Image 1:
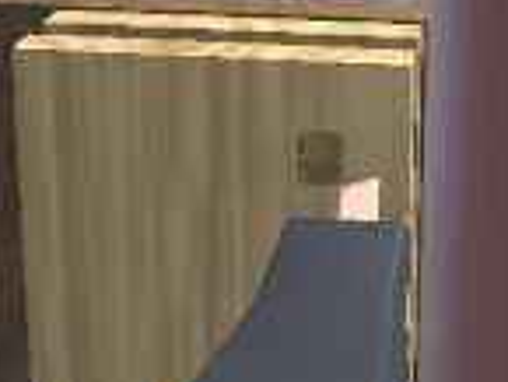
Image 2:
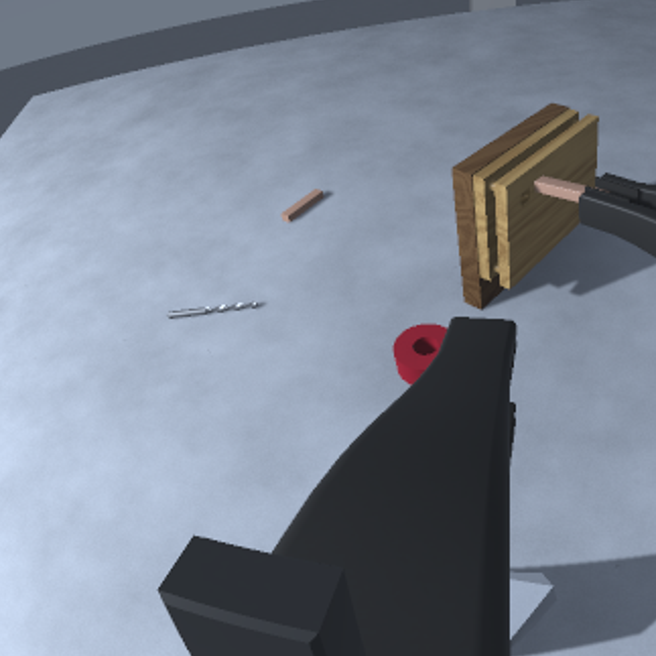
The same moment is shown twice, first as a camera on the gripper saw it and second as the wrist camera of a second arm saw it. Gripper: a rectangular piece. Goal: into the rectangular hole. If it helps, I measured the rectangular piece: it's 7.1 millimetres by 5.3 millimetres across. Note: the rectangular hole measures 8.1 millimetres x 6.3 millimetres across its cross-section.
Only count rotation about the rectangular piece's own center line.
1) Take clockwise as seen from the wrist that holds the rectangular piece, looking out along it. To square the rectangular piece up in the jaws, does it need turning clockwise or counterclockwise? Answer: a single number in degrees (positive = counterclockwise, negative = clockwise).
2.7
